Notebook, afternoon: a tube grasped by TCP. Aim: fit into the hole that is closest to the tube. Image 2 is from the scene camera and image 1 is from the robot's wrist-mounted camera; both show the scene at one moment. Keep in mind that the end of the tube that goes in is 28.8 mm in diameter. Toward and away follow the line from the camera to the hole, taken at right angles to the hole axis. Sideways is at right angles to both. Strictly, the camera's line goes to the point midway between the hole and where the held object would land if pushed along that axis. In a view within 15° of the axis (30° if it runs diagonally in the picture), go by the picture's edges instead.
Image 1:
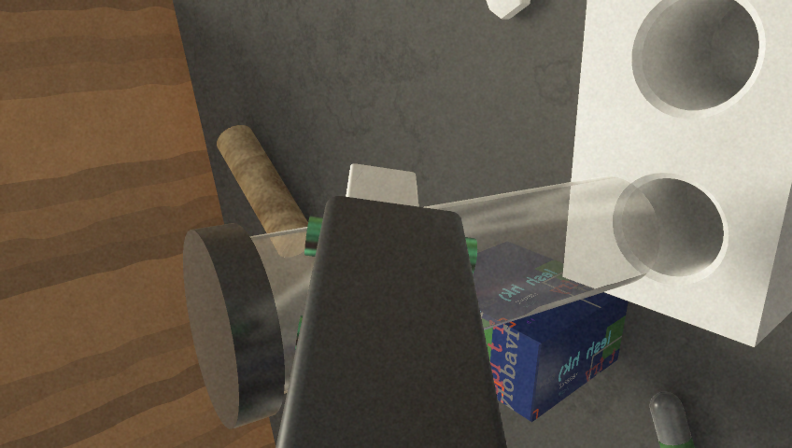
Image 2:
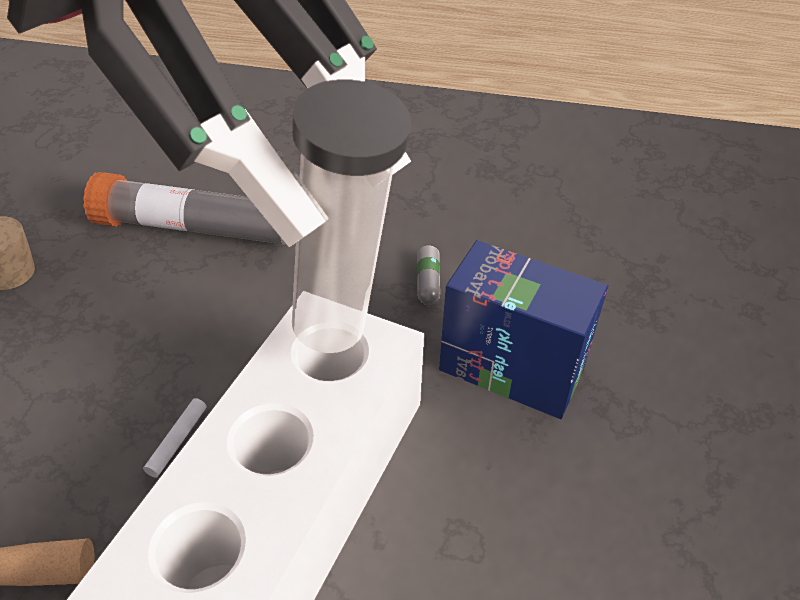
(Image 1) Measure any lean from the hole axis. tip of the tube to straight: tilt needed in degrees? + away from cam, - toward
+6°
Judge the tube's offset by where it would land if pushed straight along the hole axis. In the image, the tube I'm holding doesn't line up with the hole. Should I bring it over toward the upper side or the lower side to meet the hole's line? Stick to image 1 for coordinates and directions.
lower
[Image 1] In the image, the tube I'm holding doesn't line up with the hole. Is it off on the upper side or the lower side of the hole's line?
upper
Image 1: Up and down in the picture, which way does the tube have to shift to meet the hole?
Down
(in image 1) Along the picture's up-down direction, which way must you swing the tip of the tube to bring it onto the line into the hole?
Upward
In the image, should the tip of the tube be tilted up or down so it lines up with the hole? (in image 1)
up
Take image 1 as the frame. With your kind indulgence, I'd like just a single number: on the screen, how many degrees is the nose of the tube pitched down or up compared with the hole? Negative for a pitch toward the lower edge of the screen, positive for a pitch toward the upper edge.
-8°
